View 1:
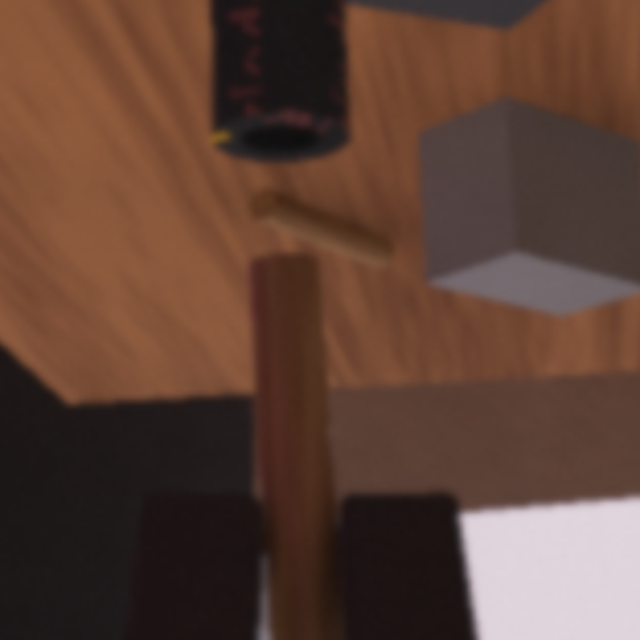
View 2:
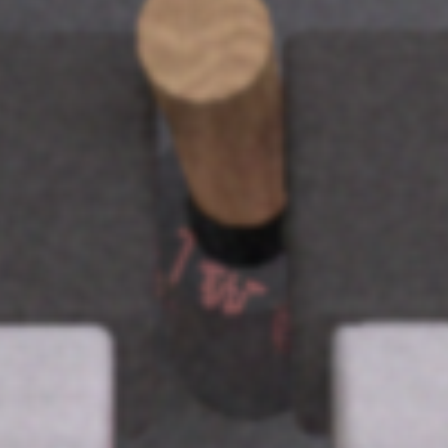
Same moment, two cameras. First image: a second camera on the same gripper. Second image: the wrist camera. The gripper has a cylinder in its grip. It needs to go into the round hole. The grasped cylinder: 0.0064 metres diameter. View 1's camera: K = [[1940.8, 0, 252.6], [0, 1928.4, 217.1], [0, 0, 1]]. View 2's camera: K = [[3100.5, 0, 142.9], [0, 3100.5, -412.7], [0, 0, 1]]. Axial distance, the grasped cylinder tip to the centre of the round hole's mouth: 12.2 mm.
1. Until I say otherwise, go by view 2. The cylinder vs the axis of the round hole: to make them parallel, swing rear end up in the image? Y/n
yes
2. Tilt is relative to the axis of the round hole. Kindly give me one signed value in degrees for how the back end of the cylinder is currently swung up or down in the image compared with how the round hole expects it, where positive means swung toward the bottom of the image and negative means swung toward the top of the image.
+3°
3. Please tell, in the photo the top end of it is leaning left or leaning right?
left
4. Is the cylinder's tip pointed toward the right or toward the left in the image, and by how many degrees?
Toward the right, 2°
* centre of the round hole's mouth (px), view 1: (281, 138)
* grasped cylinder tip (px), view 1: (284, 264)
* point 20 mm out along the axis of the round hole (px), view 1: (286, 350)
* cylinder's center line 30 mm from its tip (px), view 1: (304, 600)
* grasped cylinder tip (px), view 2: (241, 171)
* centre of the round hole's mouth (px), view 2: (243, 211)
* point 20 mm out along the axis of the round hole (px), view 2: (239, 138)
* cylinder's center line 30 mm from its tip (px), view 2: (214, 72)
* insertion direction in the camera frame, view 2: [0.04, 0.39, 0.92]
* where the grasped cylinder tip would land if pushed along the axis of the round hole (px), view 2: (244, 213)
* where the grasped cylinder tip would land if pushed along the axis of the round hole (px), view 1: (281, 138)
